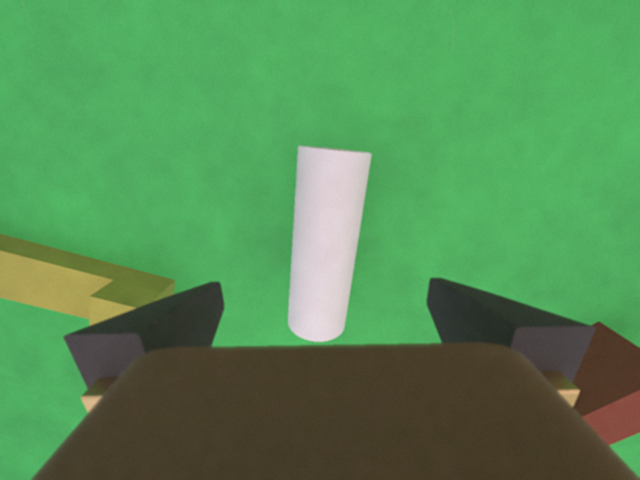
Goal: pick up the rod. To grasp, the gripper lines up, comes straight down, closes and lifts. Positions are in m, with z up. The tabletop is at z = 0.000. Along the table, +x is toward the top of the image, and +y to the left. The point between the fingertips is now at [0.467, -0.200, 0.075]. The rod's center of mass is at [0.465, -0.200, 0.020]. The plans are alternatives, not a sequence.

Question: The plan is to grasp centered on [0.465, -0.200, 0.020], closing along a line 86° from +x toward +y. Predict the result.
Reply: It's held firmly, and lifts cleanly.

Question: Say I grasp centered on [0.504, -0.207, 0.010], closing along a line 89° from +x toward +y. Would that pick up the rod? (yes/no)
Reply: yes

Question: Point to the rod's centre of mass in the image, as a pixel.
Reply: [324, 245]

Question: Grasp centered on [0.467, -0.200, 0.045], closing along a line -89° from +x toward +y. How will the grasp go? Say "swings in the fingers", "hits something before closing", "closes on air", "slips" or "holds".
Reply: closes on air

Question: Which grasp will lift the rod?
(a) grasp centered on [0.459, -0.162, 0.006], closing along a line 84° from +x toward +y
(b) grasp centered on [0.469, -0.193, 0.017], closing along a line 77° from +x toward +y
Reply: (b)

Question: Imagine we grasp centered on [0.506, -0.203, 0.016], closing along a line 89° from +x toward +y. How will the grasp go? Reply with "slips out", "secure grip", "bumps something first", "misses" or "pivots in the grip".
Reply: secure grip

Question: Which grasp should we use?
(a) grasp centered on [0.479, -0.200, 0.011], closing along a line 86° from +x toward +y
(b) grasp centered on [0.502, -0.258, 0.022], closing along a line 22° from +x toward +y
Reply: (a)

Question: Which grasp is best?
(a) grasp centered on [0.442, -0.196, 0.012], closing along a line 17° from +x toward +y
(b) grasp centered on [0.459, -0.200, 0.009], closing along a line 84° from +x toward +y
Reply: (b)
